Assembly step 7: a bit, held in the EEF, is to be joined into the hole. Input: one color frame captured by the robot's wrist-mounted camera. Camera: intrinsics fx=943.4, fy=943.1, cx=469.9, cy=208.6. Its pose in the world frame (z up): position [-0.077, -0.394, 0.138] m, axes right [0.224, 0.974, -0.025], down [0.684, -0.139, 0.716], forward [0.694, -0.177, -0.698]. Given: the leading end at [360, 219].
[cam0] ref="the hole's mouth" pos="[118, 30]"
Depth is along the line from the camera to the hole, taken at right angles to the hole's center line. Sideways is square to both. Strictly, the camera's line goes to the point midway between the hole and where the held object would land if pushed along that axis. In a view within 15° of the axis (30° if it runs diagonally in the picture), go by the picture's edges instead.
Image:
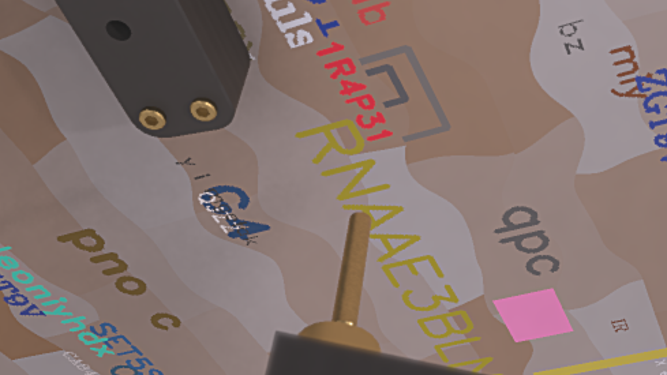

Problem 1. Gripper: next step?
Tilt the bit's tail end 2° to the right and 10° away from the viewer, pivoting on its leading end. Move the bit 43.1 mm to the left and 1.9 mm toward the viewer. Then guide it straight in.
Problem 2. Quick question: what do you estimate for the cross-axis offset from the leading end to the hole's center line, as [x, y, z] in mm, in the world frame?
[-26.3, -34.2, 0.0]
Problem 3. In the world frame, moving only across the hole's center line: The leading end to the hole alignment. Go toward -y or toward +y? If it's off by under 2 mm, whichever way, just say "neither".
-y
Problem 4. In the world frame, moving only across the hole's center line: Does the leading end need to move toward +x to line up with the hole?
No
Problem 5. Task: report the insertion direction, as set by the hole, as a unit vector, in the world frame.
[0.00, 0.00, -1.00]
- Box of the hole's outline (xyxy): [105, 20, 131, 40]
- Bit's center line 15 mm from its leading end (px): [350, 282]
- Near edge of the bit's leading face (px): [364, 211]
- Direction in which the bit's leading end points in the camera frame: [0.00, -0.58, 0.81]
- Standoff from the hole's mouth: 23.0 mm
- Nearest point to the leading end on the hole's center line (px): [71, 126]
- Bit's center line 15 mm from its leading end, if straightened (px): [349, 295]
